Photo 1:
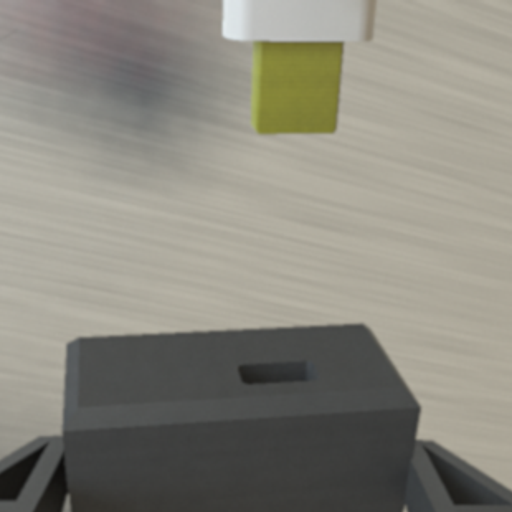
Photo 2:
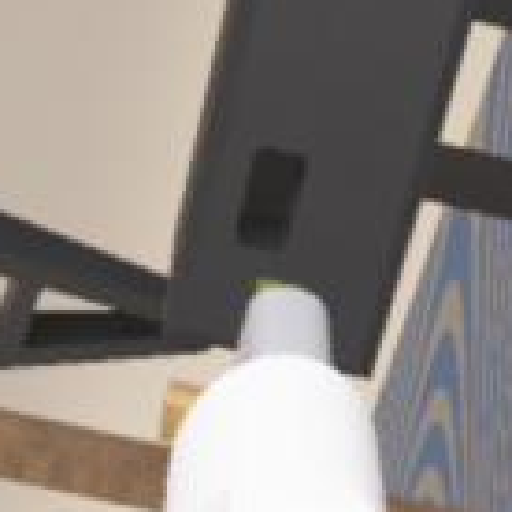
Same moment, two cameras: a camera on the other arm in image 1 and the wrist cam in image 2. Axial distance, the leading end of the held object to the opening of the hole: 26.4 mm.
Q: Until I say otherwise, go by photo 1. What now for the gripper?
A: It's lined up and straight, so guide it straight in.

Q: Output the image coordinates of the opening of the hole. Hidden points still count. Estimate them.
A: [278, 372]

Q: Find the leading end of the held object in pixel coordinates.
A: [293, 129]

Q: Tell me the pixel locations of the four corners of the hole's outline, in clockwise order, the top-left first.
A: [236, 364], [312, 360], [321, 380], [242, 385]

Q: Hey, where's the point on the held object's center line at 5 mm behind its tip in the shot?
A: [296, 73]

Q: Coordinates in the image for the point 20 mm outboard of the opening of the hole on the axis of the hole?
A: [288, 196]

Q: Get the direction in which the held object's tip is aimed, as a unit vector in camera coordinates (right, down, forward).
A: [-0.03, 0.86, 0.51]

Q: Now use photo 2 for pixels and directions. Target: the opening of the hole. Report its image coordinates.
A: [270, 200]

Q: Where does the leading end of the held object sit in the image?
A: [270, 331]

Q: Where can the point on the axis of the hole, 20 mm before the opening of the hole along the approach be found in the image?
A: [270, 294]

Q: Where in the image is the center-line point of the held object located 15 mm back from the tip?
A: [271, 429]

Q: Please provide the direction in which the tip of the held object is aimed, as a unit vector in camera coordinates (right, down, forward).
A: [-0.03, -0.46, 0.89]

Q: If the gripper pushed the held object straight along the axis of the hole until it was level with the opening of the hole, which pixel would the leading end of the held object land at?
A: [270, 201]

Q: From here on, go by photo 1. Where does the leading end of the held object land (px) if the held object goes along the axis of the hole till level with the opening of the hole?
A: [278, 372]
